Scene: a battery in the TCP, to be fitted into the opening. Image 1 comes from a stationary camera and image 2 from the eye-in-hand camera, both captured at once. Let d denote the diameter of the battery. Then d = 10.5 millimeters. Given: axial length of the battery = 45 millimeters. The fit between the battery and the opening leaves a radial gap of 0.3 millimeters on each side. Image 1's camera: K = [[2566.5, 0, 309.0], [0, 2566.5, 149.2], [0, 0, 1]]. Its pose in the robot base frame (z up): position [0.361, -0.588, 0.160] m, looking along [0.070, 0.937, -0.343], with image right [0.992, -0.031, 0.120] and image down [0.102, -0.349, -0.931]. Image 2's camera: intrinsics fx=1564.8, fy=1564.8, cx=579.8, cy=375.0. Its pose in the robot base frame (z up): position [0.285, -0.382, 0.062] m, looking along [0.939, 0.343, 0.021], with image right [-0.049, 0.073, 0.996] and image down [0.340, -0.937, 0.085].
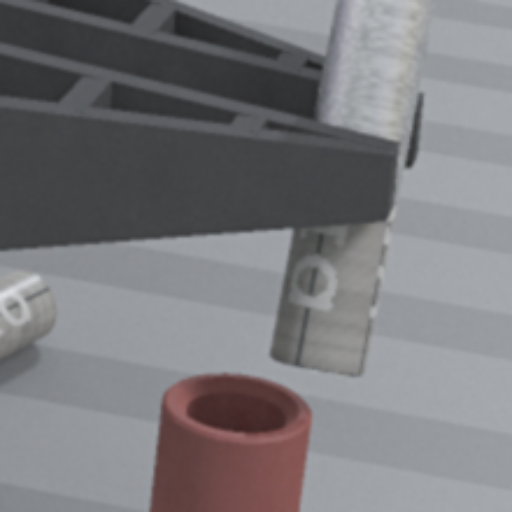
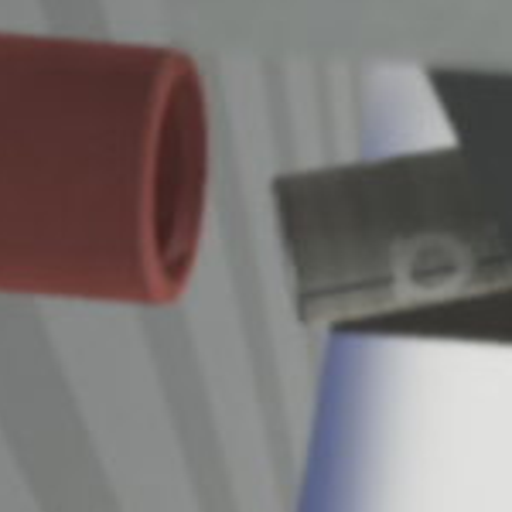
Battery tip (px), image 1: (316, 367)
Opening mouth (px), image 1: (237, 404)
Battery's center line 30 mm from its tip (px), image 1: (368, 92)
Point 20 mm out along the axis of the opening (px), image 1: (258, 234)
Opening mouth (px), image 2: (180, 178)
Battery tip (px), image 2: (283, 252)
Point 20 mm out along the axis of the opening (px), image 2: (491, 206)
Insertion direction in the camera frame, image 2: [-1.00, -0.09, -0.02]
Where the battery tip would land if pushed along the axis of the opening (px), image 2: (199, 245)
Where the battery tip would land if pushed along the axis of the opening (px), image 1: (309, 415)
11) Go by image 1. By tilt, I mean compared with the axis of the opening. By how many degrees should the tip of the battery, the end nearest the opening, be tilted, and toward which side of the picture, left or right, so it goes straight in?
3° to the right
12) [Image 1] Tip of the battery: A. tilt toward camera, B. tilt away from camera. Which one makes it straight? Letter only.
B
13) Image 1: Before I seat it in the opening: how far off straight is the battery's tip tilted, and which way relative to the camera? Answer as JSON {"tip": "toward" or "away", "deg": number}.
{"tip": "toward", "deg": 20}
